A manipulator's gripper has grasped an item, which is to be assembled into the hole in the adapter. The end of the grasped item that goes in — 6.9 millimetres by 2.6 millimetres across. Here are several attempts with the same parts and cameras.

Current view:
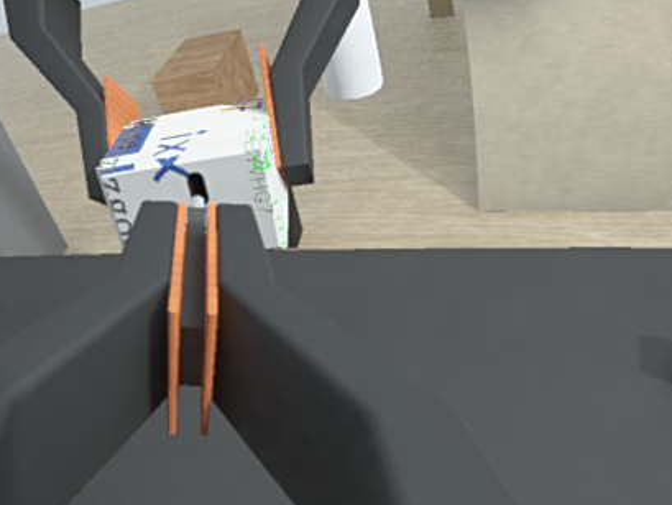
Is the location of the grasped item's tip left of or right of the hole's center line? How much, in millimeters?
Right, 1.0 mm

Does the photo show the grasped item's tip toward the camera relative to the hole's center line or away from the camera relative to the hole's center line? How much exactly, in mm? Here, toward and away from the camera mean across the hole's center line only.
Away, 0.8 mm

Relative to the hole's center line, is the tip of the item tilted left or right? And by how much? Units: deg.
Left, 6°

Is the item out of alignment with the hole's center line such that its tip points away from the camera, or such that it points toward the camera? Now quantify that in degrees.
Away, 3°

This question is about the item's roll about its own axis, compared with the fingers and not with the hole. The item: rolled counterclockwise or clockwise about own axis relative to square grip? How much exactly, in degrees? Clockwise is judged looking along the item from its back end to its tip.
0°
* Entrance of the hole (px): (197, 189)

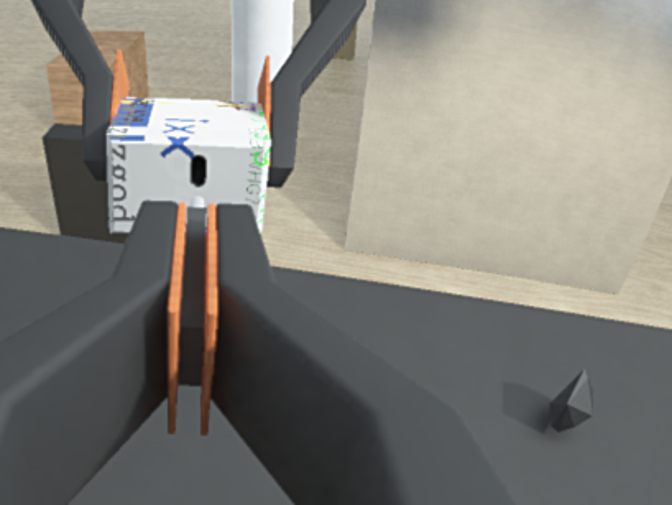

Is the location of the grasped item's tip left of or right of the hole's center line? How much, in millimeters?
0.0 mm

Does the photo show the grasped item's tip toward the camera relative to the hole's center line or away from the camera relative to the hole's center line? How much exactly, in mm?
0.0 mm

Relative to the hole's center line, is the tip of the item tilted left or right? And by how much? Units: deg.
0°

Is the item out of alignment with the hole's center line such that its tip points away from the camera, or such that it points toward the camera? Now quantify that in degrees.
0°

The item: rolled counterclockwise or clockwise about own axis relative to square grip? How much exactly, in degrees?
0°
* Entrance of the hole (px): (198, 171)

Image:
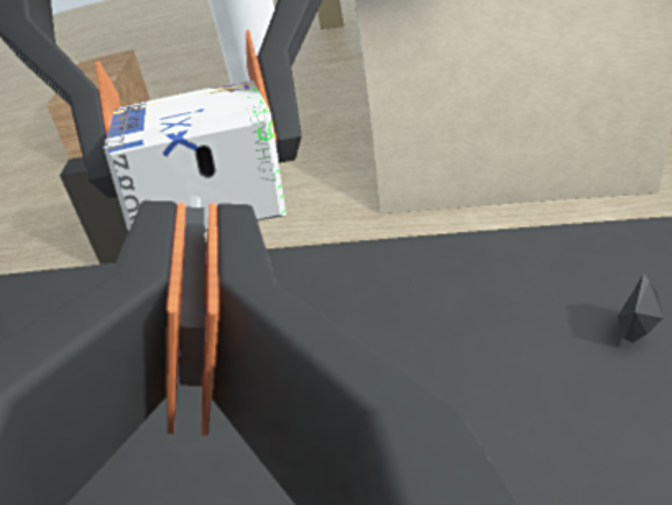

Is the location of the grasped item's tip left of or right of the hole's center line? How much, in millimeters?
Left, 3.6 mm

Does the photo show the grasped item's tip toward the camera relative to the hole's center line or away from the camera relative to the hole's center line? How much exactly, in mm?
Away, 3.6 mm

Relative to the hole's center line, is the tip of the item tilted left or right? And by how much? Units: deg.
Right, 3°

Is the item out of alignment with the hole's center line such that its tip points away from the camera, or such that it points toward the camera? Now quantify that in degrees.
0°

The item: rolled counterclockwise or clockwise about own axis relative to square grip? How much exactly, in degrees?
0°
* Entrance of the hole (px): (205, 161)

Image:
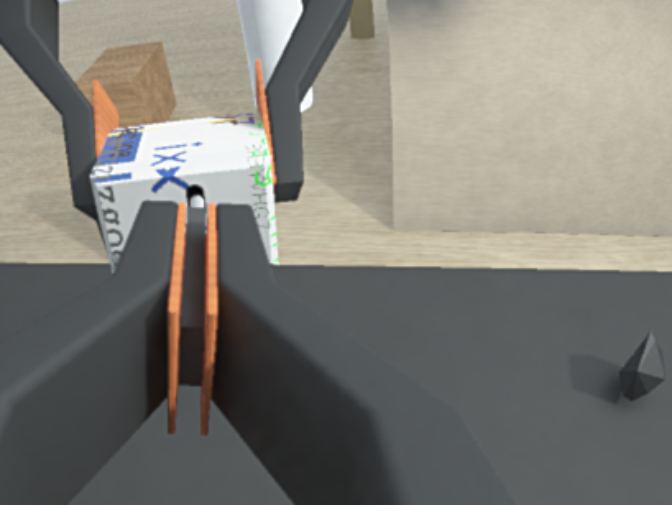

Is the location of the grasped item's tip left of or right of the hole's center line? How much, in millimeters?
Right, 0.2 mm

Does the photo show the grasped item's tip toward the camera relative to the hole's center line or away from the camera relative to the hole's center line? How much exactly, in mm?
0.0 mm

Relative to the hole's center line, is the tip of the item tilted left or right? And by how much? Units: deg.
0°

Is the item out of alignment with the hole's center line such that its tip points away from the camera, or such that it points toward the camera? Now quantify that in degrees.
0°

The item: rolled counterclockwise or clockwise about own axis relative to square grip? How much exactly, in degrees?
0°
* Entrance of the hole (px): (196, 202)

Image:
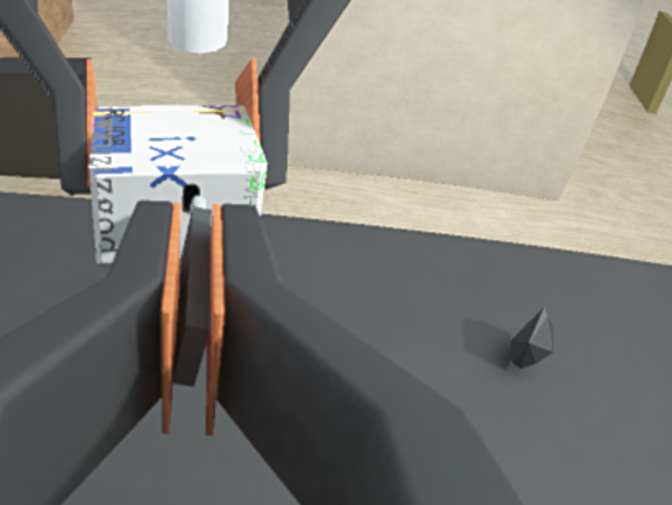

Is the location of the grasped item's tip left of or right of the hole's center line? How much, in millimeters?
Right, 0.7 mm

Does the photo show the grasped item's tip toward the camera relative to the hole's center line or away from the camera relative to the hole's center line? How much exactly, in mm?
Toward, 2.7 mm

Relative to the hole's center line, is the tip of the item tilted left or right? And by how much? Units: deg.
Right, 6°

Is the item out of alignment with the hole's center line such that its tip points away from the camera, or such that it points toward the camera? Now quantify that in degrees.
Away, 9°

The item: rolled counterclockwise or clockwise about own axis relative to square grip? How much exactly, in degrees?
Clockwise, 10°
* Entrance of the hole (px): (190, 199)

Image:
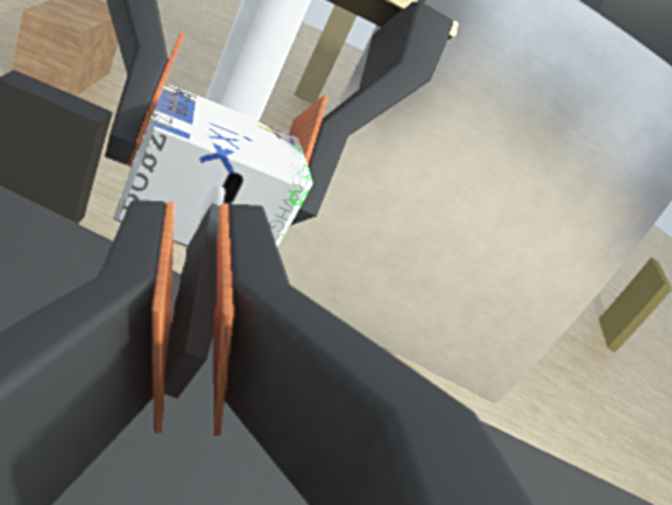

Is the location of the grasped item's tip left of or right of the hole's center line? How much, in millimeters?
Left, 3.5 mm

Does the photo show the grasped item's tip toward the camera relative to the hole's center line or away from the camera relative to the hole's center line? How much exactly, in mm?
Toward, 2.6 mm

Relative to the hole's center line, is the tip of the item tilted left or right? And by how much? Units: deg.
Right, 5°

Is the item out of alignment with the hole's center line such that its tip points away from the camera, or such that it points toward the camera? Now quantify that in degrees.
Toward, 10°

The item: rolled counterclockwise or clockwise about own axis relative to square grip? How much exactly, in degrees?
Clockwise, 22°
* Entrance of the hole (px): (230, 188)

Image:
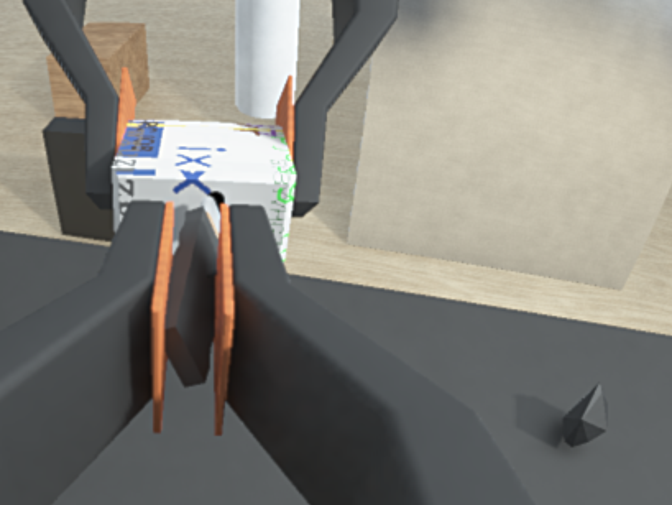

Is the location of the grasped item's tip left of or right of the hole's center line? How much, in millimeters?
Left, 0.7 mm

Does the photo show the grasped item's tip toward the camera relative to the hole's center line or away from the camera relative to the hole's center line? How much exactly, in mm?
Toward, 1.2 mm

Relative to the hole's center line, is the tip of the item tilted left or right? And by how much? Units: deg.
Right, 6°

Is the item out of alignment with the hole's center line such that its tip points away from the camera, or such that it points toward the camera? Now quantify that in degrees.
Away, 1°

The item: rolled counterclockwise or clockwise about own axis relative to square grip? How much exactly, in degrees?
Counterclockwise, 24°
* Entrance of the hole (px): (215, 208)
